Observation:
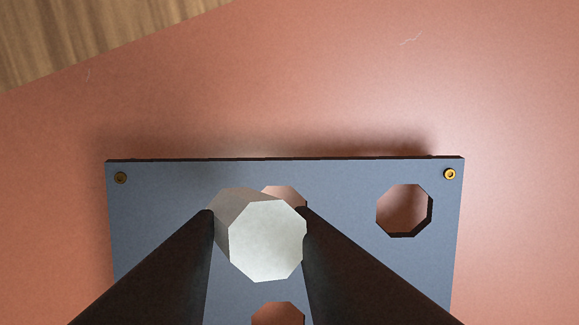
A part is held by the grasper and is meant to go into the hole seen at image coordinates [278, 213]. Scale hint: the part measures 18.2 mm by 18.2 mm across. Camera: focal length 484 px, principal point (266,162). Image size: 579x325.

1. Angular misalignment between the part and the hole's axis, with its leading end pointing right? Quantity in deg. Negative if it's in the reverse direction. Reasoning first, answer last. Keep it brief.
Leading end at (235,216)
30 mm back along its center line: (256,232)
If it were straight, that would be at (232,258)
The difference has a component of 25.7 px right
At about 3.99 px/mm, that's 25.7 / 3.99 = 6.4 mm
Its tail end leans asin(6.4 / 30) = 12° that way, so its leading end points left
Final answer: -12
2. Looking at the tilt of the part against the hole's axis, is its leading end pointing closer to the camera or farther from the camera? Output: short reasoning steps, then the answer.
Leading end at (235,216)
30 mm back along its center line: (256,232)
If it were straight, that would be at (232,258)
The difference has a component of 22.8 px closer to the camera
At about 3.69 px/mm, that's 22.8 / 3.69 = 6.2 mm
Its tail end leans asin(6.2 / 30) = 12° that way, so its leading end points farther from the camera
Final answer: Farther
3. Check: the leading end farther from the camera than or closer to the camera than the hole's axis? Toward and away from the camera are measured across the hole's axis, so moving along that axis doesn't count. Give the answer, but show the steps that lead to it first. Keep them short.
Leading end at (235,216), hole at (278,213)
Gap along the axis ≈ 25.2 mm
Pushed straight in, it lands at (237,192)
Its miss has a component of 23.6 px closer to the camera
Scale that way ≈ 2.6 px/mm
Offset = 23.6 / 2.6 = 9.1 mm
Final answer: Closer
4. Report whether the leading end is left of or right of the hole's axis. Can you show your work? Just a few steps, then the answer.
Leading end at (235,216), hole at (278,213)
Gap along the axis ≈ 25.2 mm
Pushed straight in, it lands at (237,192)
Its miss has a component of 39.8 px left
Scale that way ≈ 2.75 px/mm
Offset = 39.8 / 2.75 = 14.5 mm
Final answer: Left
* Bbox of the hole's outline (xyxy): [249, 185, 307, 239]
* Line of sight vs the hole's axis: 20°
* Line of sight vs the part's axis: 13°
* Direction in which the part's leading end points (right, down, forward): [-0.24, -0.02, 0.97]
